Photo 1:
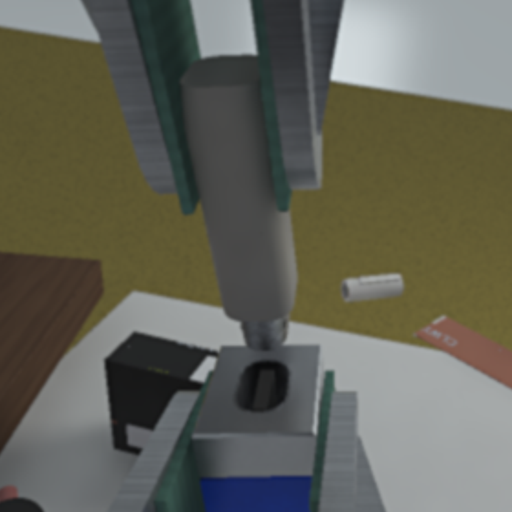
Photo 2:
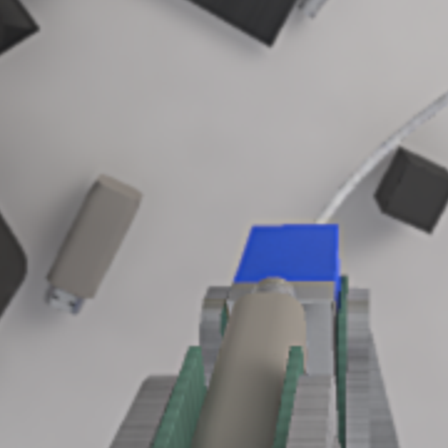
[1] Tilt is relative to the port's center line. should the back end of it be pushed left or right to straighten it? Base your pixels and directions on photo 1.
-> right
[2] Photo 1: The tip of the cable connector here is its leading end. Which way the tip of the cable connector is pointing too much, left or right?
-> It points too much to the right.
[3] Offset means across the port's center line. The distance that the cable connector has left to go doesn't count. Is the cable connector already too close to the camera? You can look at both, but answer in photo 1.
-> No
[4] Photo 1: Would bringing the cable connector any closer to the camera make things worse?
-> No
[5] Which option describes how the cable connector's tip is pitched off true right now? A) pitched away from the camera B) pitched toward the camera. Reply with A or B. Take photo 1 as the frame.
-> A
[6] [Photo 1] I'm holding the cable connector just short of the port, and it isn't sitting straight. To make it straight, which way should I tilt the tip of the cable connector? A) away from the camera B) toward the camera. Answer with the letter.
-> B
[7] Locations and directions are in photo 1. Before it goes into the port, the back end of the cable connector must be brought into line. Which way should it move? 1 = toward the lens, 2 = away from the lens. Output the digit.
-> 2
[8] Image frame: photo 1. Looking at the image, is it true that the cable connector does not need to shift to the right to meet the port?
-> Yes
